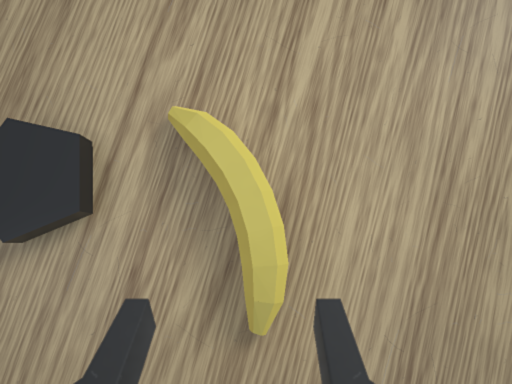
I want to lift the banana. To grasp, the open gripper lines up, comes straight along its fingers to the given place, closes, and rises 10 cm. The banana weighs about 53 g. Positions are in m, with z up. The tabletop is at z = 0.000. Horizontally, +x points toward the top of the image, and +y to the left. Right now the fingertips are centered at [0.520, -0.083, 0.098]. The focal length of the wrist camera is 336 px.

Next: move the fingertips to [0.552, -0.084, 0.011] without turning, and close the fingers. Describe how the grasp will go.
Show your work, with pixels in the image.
Open fingertips: [206, 225] and [292, 224]
Their height above the table: 0.011 m
Way in: clear.
The fingers overlap it by 0.021 m from their tips.
Width at the pads: 0.028 m
Once gripped, the pads press on it about 10° from head-on.
Weight: about 53 g
Center of mass: [241, 203]
The pads can hold that.
Answer: It's held firmly, and lifts cleanly.
